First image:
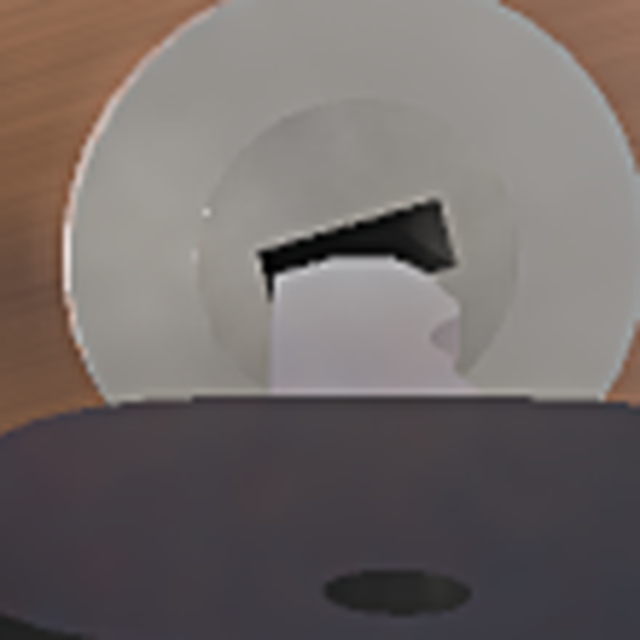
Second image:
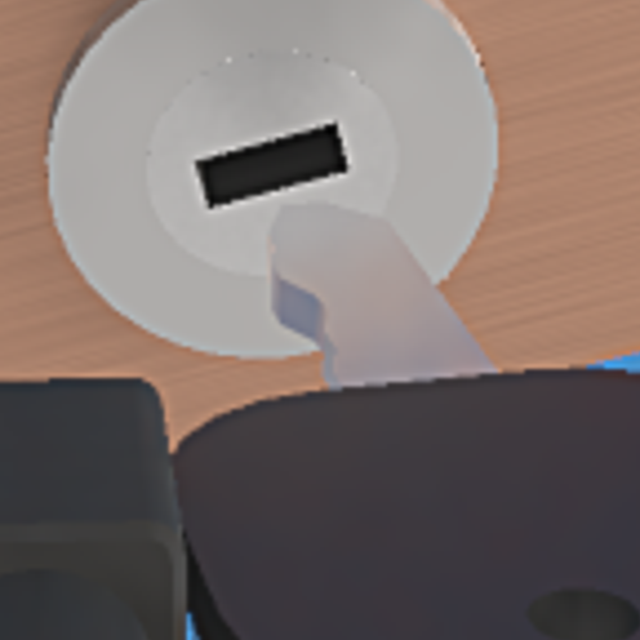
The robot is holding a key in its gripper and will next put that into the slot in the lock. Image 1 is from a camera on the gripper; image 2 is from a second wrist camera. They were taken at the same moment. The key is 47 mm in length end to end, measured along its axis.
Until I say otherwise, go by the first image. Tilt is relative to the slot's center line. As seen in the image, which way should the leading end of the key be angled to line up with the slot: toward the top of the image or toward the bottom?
bottom
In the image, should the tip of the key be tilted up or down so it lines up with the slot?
down
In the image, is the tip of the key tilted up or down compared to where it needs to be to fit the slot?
up
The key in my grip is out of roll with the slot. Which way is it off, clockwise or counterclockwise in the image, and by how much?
Clockwise, by 15°.
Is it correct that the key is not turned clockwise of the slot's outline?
No
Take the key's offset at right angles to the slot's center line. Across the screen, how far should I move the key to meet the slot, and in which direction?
0.9 mm to the right
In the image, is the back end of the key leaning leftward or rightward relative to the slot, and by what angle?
Leftward, 8°
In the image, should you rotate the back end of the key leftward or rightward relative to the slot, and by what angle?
Rightward, 8°
